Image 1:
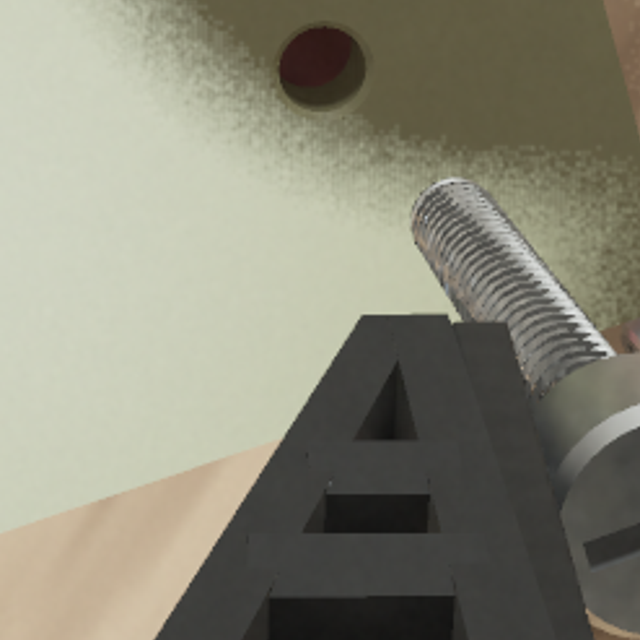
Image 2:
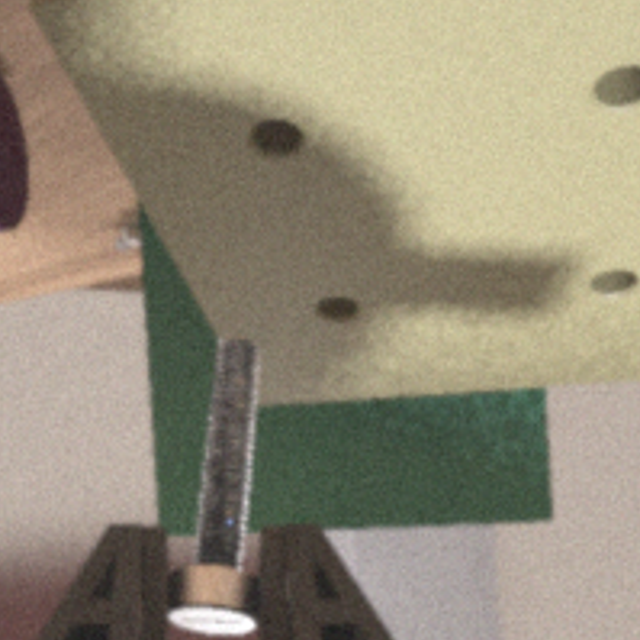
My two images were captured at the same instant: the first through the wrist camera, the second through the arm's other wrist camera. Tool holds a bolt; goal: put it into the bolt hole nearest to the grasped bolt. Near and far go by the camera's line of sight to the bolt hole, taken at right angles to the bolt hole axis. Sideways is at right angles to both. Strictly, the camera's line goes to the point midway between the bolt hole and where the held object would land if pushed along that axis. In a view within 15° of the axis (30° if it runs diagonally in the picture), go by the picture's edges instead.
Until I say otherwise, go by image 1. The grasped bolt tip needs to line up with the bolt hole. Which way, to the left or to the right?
Left
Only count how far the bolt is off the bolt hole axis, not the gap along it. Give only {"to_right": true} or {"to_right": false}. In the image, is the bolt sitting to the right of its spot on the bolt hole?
{"to_right": true}
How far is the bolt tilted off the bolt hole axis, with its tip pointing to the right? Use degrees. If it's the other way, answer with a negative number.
-1
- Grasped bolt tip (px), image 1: (452, 218)
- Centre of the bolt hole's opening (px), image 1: (323, 71)
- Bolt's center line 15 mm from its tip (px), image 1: (535, 336)
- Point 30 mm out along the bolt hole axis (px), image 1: (408, 225)
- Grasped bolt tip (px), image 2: (239, 347)
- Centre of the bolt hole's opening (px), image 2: (276, 140)
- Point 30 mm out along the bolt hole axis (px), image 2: (262, 354)
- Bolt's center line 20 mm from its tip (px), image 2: (222, 515)
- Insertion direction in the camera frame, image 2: [0.08, -0.91, 0.42]
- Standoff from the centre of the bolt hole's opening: 29 mm
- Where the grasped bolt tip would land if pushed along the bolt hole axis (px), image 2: (255, 138)
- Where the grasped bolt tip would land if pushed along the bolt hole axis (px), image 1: (358, 70)
